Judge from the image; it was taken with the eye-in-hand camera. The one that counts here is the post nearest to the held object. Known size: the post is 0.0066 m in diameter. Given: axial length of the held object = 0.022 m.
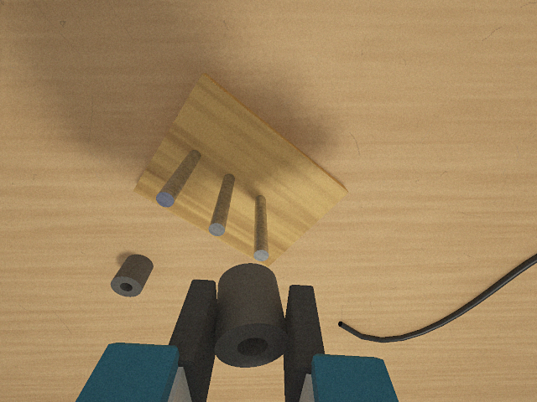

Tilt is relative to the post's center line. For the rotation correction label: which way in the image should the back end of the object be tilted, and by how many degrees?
Left, 6°
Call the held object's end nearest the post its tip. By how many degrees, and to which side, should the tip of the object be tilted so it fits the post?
6° to the right
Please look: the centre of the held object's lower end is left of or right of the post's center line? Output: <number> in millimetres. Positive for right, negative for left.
-5.1
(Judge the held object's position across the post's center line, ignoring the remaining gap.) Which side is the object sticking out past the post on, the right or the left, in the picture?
left
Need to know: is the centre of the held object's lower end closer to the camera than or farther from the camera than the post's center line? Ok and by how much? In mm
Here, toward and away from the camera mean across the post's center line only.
5.9 mm closer
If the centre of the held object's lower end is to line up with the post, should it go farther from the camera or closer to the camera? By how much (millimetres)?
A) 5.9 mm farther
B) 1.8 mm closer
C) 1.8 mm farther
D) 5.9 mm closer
A
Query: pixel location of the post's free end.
(261, 255)
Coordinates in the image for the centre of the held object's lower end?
(247, 284)
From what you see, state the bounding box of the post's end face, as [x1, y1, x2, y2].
[253, 249, 268, 261]
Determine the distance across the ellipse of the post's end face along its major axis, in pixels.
15
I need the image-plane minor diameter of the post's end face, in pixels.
11
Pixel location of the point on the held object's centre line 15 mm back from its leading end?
(250, 323)
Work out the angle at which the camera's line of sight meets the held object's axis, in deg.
48
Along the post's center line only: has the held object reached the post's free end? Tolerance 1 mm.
no
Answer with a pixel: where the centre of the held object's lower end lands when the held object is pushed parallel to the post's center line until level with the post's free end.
(249, 244)
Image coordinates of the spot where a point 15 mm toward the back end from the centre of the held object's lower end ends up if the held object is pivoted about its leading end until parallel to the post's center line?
(245, 324)
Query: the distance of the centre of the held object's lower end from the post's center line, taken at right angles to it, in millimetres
7.8
